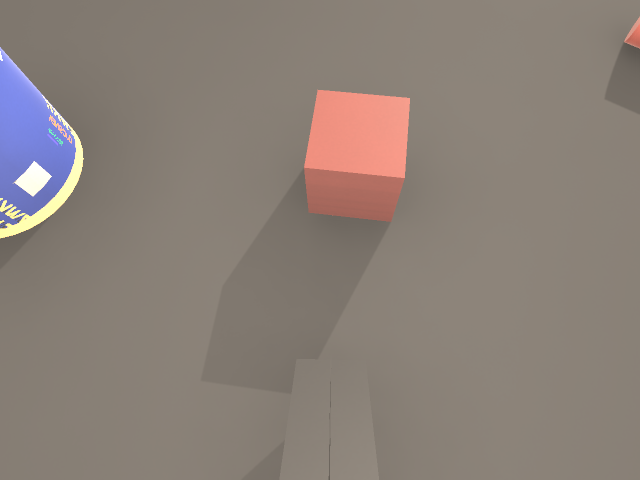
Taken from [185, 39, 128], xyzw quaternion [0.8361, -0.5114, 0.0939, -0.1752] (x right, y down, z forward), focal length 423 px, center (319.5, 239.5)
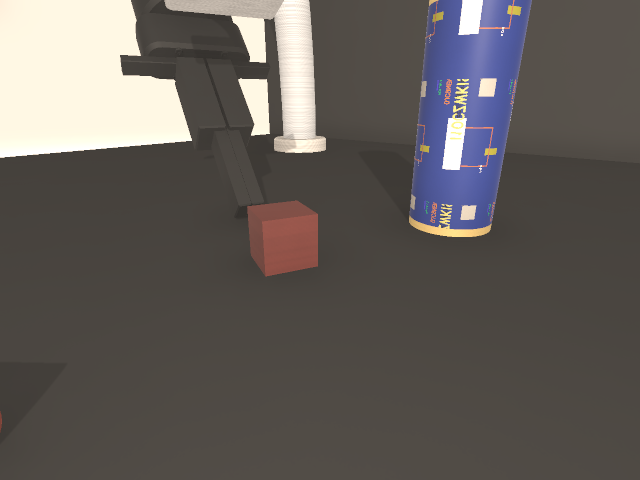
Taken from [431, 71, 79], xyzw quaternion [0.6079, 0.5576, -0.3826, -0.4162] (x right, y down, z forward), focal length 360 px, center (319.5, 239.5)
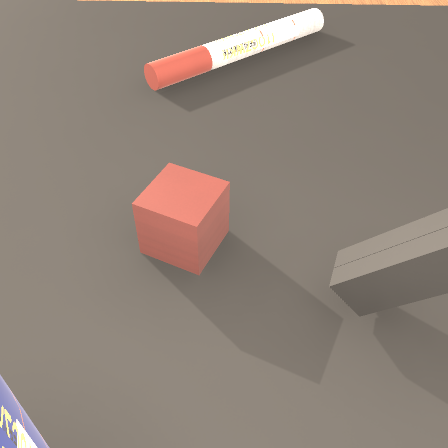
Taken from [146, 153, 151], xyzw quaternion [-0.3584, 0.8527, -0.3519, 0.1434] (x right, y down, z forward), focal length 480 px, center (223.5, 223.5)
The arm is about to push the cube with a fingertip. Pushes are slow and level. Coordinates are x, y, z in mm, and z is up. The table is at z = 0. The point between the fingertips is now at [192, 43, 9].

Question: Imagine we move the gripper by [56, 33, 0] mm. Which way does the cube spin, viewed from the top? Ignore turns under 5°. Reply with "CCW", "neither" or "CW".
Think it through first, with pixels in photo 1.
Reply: The push goes from [330, 386] to [317, 174].
In photo 1, it goes mostly up.
The center of mass is at [356, 158]. Projected to the push's height, it's at [355, 167].
The push's line passes left of the center of mass.
Pushing up, left of the center of mass, turns it clockwise.
Answer: CW
